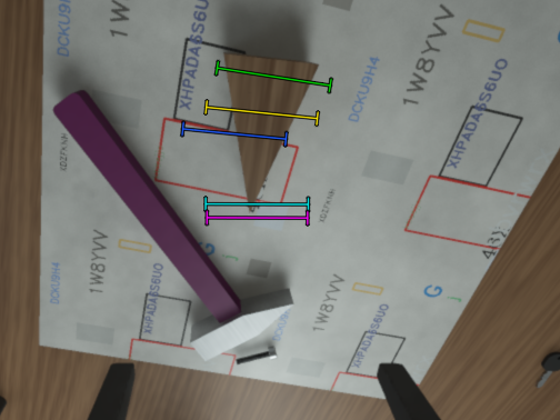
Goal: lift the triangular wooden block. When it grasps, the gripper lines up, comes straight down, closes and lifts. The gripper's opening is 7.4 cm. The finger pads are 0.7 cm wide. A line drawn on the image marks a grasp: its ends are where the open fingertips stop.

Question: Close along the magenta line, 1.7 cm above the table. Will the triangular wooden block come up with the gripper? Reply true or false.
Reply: false
